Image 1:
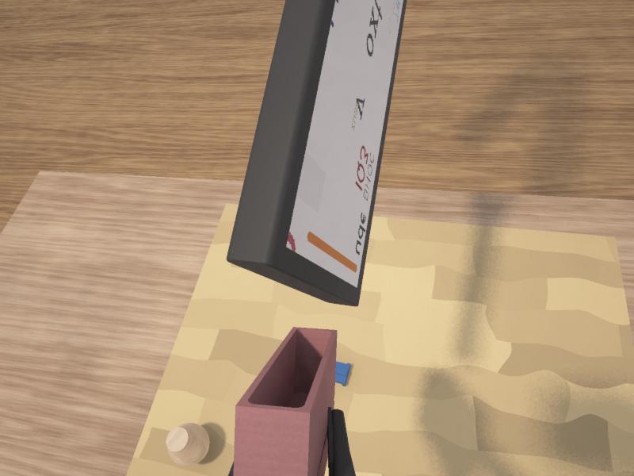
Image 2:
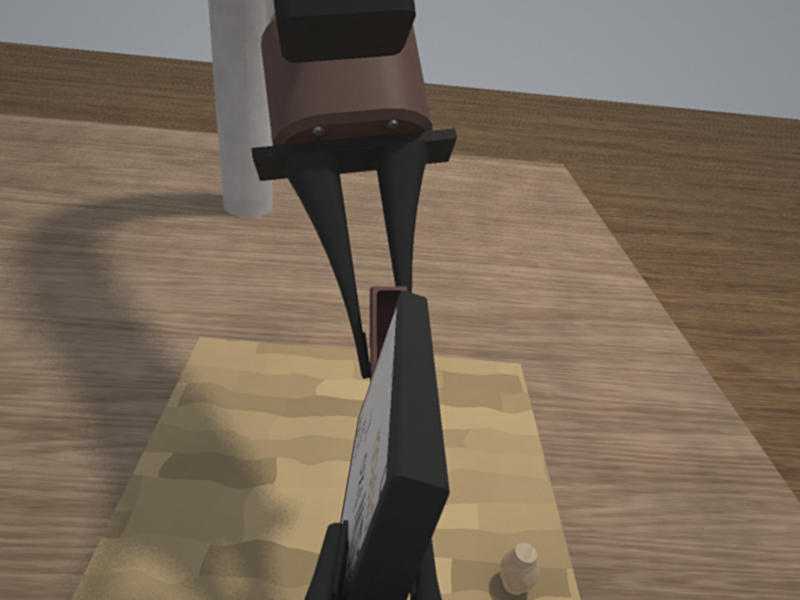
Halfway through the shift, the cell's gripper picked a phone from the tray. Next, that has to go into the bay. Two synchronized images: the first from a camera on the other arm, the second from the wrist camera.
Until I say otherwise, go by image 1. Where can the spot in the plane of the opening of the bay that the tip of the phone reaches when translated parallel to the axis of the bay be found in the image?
(302, 359)
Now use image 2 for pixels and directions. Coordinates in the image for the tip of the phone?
(391, 361)
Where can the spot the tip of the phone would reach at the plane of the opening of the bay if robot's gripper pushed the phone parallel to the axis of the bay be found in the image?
(388, 357)
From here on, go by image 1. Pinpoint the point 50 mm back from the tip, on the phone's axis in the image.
(339, 106)
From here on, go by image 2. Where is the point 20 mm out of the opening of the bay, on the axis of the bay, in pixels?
(394, 364)
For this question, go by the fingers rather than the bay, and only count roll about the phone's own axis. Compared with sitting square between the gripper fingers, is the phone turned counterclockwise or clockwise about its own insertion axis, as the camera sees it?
Clockwise
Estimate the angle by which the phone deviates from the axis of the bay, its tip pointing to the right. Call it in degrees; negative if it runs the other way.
+5.9
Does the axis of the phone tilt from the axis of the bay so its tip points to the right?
Yes
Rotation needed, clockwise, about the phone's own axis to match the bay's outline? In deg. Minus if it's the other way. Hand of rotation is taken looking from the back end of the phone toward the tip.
-17.5
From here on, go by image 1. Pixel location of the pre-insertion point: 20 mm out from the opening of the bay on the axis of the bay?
(302, 279)
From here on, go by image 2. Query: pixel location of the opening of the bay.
(390, 359)
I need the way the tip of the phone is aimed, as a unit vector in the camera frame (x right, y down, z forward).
[0.01, -0.28, 0.96]
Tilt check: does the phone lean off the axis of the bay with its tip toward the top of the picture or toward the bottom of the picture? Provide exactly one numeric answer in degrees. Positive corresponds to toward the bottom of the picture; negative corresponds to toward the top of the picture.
-16.9
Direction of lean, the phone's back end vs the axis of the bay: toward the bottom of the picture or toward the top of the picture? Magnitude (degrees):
Down, 16.9°
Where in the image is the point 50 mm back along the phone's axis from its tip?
(386, 427)
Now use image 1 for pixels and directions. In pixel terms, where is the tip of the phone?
(305, 288)
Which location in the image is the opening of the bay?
(299, 358)
